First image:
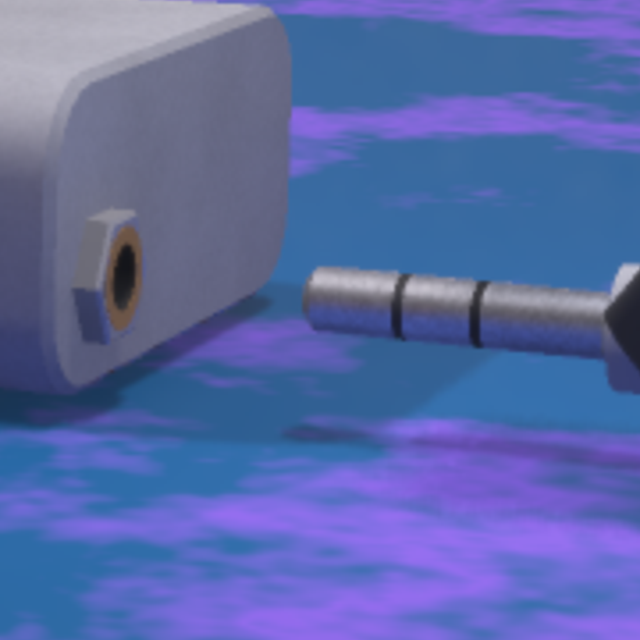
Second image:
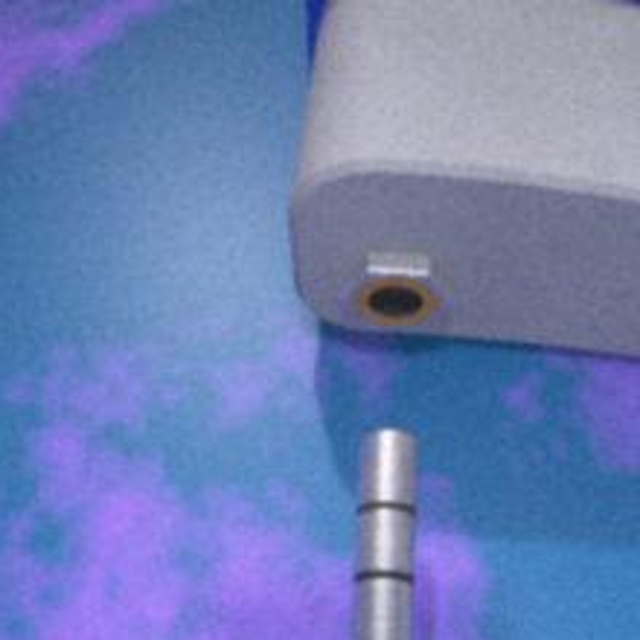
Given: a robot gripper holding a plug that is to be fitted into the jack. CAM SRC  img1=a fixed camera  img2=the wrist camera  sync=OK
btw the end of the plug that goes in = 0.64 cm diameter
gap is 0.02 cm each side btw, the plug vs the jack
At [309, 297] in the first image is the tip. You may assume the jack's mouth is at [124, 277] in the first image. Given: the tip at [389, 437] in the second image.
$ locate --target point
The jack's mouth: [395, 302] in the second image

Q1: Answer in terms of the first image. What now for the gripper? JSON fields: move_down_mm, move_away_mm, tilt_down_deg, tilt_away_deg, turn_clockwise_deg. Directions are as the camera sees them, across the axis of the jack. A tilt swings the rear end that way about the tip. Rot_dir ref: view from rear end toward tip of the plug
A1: {"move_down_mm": -0.1, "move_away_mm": 0.0, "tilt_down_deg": 0, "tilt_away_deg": 0, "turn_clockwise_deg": 0}
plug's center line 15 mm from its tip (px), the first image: [462, 312]
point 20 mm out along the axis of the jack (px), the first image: [321, 297]
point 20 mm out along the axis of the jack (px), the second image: [389, 446]
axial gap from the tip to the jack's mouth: 18.8 mm
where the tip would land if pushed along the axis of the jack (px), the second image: [395, 303]
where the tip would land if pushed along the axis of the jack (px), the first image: [124, 279]
